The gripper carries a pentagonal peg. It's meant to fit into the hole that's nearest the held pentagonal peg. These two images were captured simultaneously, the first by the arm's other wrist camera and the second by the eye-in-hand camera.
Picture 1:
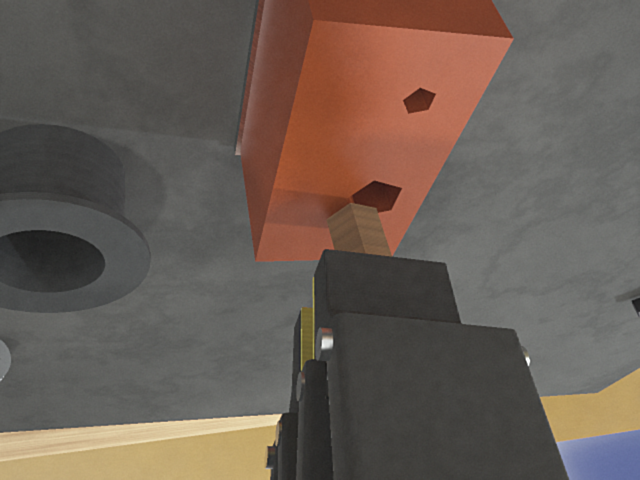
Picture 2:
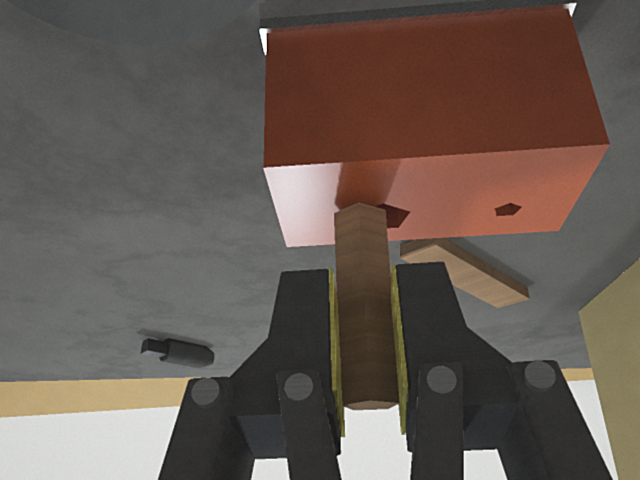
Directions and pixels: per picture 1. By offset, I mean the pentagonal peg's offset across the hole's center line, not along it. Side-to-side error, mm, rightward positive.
-5.9 mm
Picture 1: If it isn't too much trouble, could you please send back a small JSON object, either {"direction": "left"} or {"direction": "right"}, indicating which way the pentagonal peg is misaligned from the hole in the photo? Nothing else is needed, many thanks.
{"direction": "left"}
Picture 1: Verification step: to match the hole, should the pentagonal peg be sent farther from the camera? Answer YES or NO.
NO
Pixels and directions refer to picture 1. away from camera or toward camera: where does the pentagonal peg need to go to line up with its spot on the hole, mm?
toward camera, 2.9 mm
